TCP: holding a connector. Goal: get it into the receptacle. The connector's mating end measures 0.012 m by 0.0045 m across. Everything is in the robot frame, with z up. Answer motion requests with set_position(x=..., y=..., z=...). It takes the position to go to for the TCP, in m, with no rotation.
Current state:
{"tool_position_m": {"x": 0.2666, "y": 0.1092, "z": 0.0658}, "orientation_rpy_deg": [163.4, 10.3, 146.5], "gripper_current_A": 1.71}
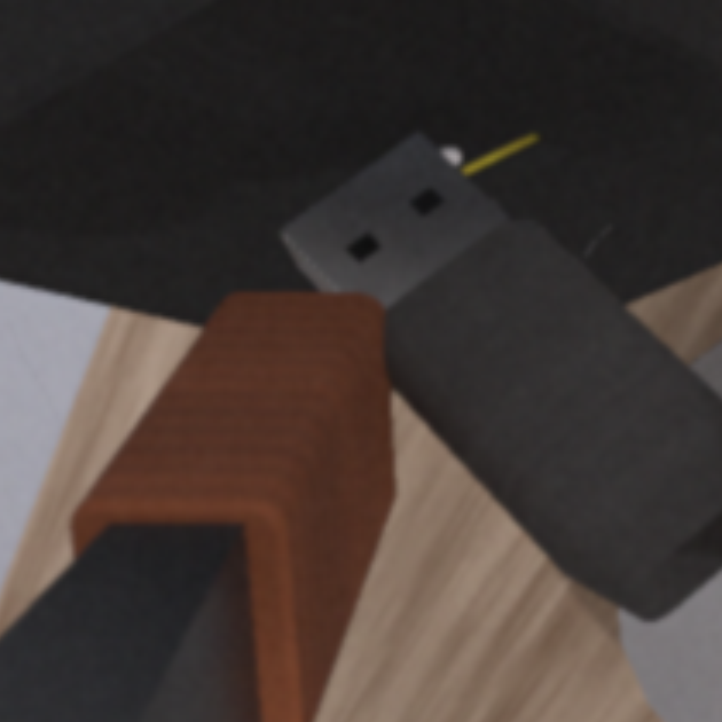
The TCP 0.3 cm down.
set_position(x=0.2666, y=0.1092, z=0.0628)
